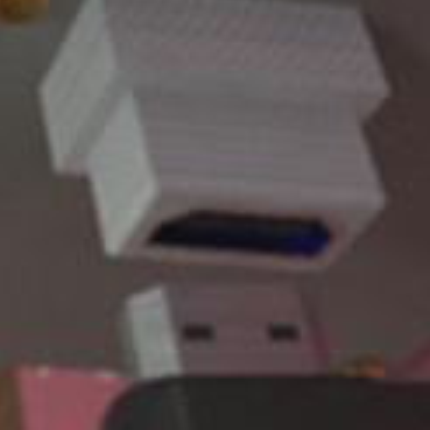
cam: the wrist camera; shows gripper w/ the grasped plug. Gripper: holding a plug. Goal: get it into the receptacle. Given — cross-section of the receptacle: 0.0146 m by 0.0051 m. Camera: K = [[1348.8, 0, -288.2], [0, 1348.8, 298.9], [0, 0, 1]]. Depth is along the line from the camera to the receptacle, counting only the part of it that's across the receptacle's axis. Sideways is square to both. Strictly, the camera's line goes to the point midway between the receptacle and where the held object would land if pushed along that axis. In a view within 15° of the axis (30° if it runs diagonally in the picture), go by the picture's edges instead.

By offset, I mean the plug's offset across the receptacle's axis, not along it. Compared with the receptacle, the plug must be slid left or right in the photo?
Right
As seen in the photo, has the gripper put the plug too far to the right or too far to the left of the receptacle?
It has put it too far to the left.
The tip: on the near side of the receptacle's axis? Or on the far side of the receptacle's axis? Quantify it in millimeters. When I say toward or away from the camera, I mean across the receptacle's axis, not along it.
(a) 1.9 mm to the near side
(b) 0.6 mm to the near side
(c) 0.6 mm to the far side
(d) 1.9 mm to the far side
a
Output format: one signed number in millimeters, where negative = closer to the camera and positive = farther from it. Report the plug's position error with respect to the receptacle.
-1.9
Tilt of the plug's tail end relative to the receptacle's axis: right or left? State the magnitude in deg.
Left, 1 deg
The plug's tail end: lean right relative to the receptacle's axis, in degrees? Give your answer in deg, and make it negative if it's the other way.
-1
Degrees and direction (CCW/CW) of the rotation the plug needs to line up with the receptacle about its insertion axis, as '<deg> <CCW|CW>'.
8 CW
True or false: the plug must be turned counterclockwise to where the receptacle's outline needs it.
False
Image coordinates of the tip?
(218, 299)
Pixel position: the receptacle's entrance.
(244, 233)
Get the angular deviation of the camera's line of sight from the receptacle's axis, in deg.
57 deg
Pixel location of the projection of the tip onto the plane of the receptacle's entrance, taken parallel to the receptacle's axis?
(200, 230)
